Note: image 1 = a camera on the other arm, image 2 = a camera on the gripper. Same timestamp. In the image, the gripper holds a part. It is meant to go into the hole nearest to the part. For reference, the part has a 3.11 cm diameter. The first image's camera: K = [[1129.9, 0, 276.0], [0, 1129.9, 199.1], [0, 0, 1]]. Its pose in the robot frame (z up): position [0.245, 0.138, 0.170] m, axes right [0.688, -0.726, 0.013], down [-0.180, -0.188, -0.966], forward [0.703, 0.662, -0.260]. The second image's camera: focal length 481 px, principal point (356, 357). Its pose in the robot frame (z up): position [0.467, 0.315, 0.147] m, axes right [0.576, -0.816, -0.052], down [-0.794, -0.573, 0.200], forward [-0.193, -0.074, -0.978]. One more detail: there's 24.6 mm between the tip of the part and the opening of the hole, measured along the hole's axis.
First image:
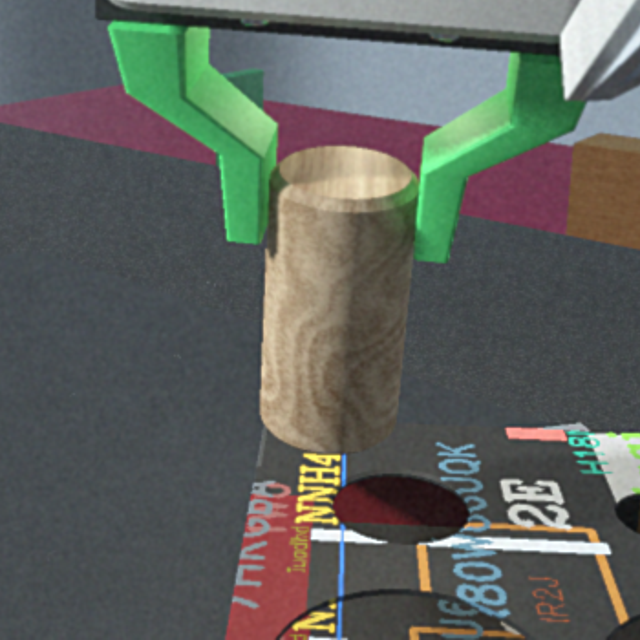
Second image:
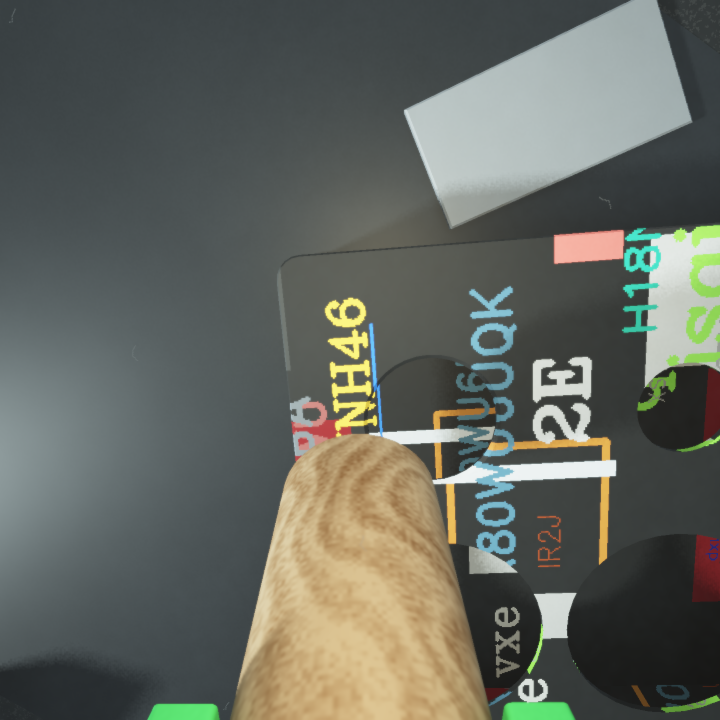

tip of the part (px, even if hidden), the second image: (359, 494)
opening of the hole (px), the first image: (400, 504)
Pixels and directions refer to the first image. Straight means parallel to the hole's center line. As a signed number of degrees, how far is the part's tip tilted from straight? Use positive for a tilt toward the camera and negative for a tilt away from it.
-10°
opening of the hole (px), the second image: (431, 421)
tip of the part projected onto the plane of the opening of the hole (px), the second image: (363, 448)
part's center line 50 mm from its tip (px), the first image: (341, 221)
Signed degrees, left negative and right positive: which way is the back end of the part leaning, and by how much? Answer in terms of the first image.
+2°
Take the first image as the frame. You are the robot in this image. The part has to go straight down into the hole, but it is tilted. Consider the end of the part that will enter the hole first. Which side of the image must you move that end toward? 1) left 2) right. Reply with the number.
2
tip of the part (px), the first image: (327, 418)
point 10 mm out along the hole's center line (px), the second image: (436, 435)
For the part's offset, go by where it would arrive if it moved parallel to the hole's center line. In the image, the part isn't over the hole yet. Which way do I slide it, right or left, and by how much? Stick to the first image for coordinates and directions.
Right, 17.6 mm
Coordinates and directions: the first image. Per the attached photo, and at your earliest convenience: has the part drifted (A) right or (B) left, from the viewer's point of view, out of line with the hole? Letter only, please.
B
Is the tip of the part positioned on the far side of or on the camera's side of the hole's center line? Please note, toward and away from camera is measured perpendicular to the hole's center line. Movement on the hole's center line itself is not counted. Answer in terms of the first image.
camera's side
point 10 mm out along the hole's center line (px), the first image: (402, 466)
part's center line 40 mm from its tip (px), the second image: (360, 685)
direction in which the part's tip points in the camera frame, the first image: [-0.04, 0.91, 0.42]
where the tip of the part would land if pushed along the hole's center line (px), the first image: (325, 514)
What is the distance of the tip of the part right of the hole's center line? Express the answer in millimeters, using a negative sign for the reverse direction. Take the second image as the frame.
-17.9
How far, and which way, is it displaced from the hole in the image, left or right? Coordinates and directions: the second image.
17.9 mm left
